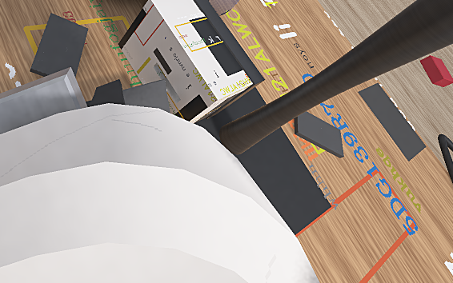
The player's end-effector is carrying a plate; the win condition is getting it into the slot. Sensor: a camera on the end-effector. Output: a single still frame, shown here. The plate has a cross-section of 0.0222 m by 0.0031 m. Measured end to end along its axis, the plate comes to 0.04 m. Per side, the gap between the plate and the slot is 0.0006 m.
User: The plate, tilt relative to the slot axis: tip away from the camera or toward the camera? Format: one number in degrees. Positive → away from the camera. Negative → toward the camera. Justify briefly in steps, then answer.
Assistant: If it were straight, the plate would be seen about 48° from end-on
It's seen about 50° from end-on
Its back end leans 50 - 48 = 2° away from the camera, so its tip points toward the camera
Final answer: -2
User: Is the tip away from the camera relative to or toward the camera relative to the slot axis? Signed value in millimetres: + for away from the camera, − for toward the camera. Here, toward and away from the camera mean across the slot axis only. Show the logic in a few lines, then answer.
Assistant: Tip at [166, 101], slot at [166, 82]
Gap along the axis ≈ 6.2 mm
Pushed straight in, it lands at [174, 97]
Its miss has a component of 2.3 px toward the camera
Scale that way ≈ 1.33 px/mm
Offset = 2.3 / 1.33 = 1.7 mm
Final answer: -1.7
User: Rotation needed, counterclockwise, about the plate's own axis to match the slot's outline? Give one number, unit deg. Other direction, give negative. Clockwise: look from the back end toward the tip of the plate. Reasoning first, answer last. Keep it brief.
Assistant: Across its tip, its midline runs from [162, 79] to [170, 122]
Matched to the slot, that would run from [156, 82] to [177, 120]
So it's rolled about 30° clockwise
Final answer: 30
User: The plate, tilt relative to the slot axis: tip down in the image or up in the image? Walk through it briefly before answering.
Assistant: Tip at [166, 101]
10 mm back along its center line: [151, 105]
If it were straight, that would be at [152, 107]
The difference has a component of 1.3 px up in the image
At about 2.04 px/mm, that's 1.3 / 2.04 = 0.6 mm
Its back end leans asin(0.6 / 10) = 3° that way, so its tip points down in the image
Final answer: Down
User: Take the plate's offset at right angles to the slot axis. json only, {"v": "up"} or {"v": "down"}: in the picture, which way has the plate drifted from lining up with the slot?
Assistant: {"v": "down"}
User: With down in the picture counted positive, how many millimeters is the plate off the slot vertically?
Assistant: 8.8 mm
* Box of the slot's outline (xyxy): [152, 62, 180, 103]
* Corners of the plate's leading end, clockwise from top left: [160, 79], [165, 79], [172, 122], [168, 122]
